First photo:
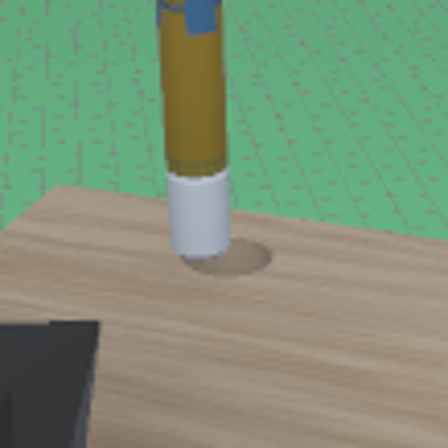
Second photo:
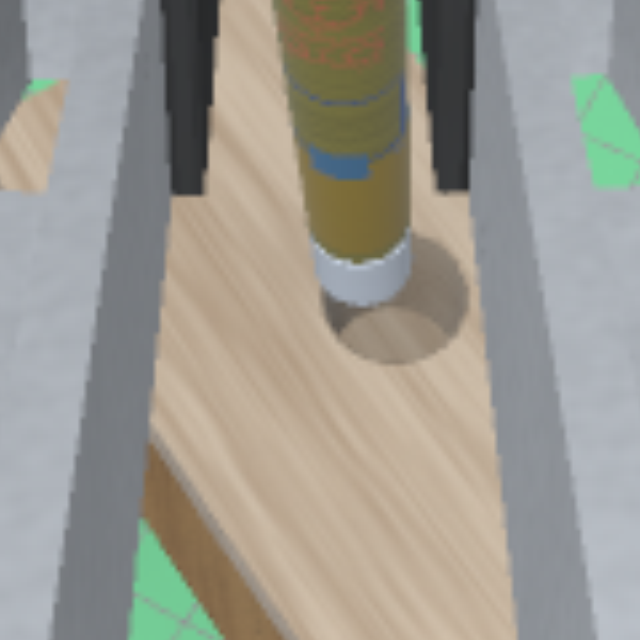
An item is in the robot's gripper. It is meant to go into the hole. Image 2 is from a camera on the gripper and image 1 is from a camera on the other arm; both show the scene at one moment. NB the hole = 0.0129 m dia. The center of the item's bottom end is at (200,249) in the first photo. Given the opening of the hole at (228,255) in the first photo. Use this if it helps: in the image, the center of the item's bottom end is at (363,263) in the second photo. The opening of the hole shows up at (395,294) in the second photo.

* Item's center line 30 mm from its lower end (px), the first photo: (191,51)
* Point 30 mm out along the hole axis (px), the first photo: (225,57)
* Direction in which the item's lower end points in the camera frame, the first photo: [0.03, 0.87, 0.50]
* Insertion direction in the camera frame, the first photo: [0.01, 0.87, 0.48]
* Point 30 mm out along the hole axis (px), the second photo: (399,180)
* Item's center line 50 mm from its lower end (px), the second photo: (343,38)
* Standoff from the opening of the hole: 0.8 mm
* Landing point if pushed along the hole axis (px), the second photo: (363,266)
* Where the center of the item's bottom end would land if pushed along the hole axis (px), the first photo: (201,253)
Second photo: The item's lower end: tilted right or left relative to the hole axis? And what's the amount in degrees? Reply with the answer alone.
Right, 1°
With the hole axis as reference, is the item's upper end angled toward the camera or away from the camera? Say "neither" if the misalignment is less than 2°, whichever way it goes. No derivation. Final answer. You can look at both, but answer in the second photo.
neither
